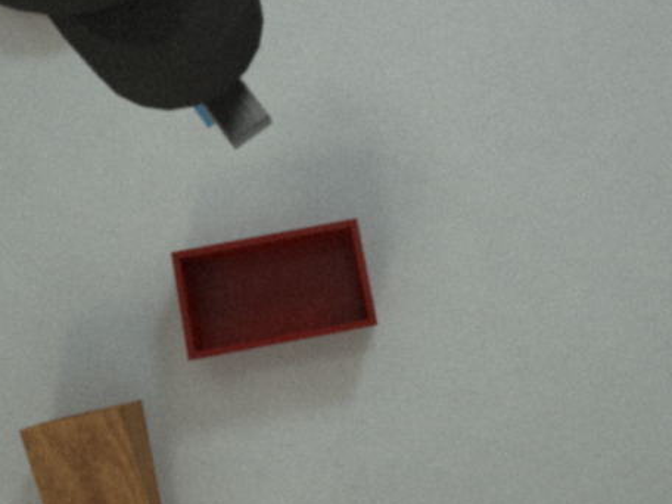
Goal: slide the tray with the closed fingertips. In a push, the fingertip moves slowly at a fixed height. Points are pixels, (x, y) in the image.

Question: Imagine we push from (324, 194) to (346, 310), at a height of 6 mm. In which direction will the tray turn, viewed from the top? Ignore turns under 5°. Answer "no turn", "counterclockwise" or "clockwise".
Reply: clockwise
